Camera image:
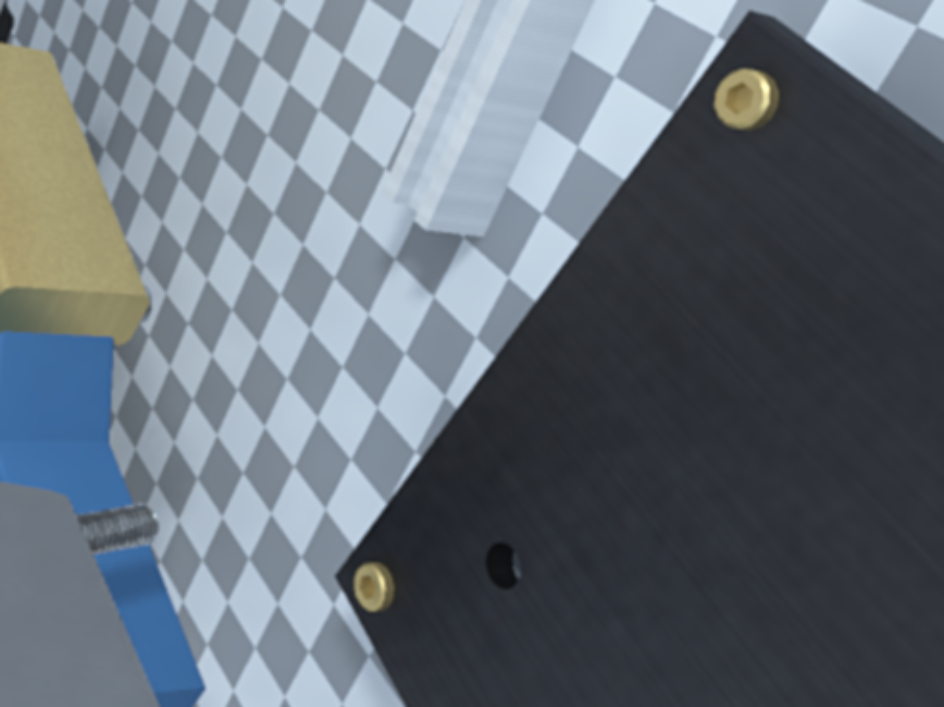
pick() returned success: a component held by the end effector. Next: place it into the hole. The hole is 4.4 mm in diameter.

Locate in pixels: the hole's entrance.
[502, 565]

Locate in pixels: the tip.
[146, 523]

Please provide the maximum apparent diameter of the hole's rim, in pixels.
48

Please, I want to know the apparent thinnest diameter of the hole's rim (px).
34

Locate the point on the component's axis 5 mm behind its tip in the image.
[107, 530]

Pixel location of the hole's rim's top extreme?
[499, 542]

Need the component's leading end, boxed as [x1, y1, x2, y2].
[132, 502, 159, 544]

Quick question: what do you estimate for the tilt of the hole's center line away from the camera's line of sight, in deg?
44

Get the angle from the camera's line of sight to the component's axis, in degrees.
50

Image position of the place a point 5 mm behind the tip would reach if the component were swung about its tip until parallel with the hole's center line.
[101, 524]

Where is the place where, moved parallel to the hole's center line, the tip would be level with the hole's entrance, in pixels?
[372, 517]

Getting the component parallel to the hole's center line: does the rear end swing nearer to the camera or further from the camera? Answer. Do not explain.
Further

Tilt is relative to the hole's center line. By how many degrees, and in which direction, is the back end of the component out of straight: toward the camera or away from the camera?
9°, toward the camera

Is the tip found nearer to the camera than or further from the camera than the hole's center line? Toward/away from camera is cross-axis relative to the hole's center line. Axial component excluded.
Further

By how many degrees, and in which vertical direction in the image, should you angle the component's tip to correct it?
7° down

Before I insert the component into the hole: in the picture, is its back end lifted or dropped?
Dropped
